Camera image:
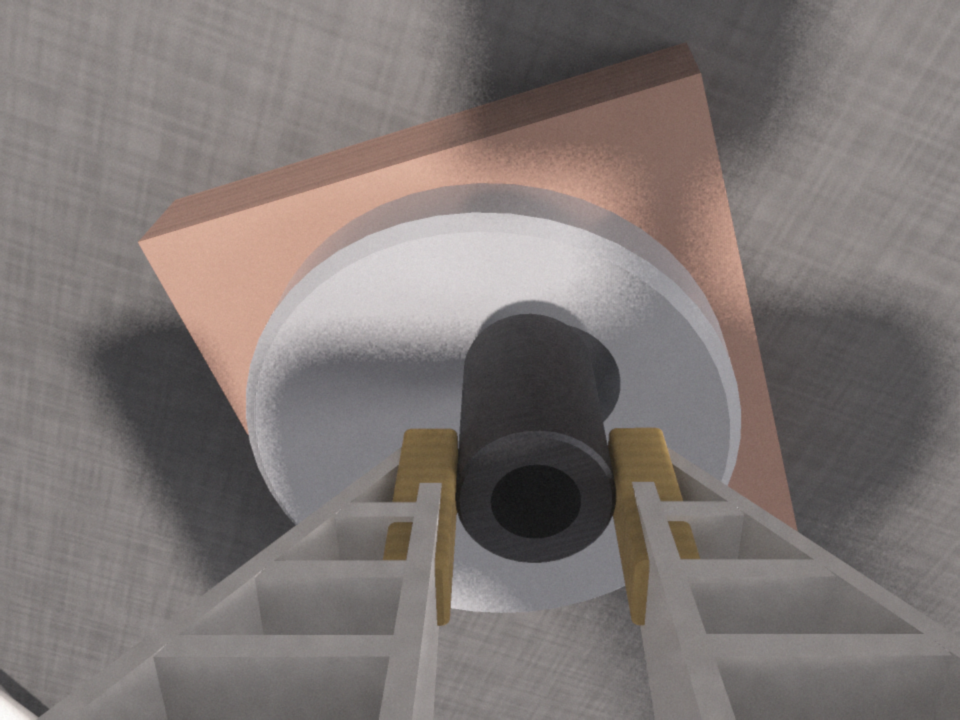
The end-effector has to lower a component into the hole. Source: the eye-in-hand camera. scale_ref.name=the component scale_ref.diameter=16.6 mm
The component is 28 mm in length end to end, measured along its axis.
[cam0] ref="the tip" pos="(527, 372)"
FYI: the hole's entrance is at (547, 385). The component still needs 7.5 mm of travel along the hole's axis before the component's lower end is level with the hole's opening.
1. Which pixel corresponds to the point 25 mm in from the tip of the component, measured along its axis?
(534, 485)

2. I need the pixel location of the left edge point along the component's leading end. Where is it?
(463, 371)

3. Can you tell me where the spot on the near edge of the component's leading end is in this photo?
(529, 313)

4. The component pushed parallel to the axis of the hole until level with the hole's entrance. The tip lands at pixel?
(529, 341)

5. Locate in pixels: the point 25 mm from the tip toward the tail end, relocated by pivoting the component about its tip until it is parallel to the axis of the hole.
(521, 501)

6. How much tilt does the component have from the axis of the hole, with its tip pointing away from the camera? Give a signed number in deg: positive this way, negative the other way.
5.1

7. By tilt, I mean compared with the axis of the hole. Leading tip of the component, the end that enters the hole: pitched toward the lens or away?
Away

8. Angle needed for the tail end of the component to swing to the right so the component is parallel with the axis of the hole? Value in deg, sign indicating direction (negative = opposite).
-3.0

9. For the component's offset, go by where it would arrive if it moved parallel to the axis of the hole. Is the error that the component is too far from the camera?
No

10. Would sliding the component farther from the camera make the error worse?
No
